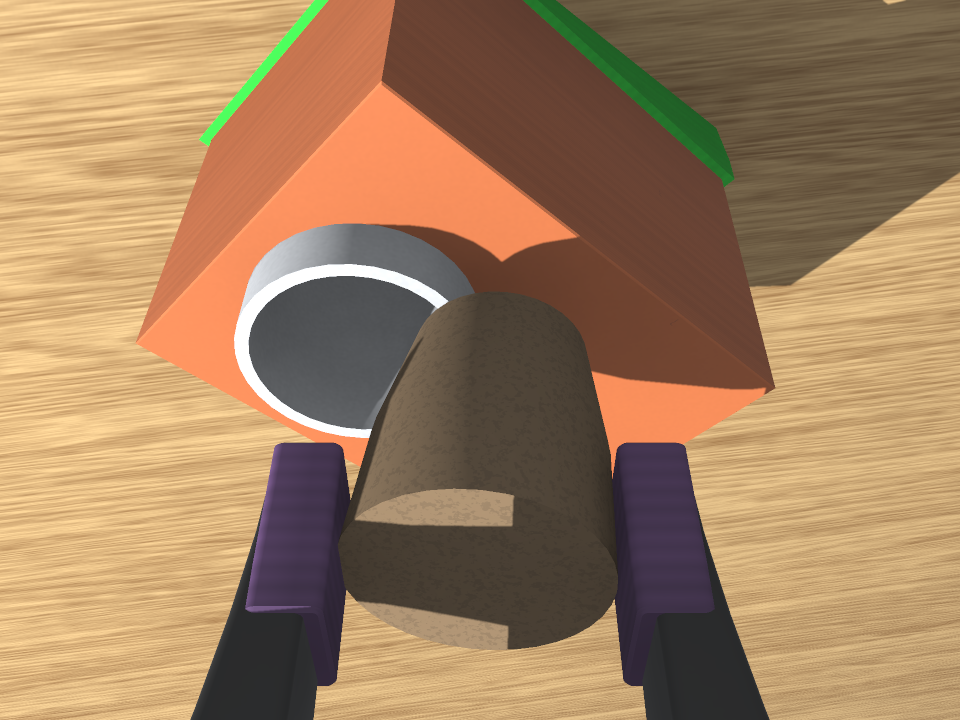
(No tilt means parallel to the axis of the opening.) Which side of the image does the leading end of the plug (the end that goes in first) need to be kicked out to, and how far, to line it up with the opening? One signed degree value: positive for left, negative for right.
4°
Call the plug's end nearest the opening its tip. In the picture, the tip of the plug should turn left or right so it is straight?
left
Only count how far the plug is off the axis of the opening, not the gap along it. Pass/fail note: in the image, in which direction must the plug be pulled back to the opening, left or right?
Left
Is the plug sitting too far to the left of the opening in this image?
No
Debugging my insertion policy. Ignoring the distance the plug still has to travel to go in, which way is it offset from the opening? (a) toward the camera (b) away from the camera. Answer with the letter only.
a
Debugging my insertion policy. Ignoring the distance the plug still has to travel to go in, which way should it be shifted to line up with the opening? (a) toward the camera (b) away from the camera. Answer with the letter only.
b
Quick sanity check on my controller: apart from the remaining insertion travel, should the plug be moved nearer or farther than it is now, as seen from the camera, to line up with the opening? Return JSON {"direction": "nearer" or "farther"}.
{"direction": "farther"}
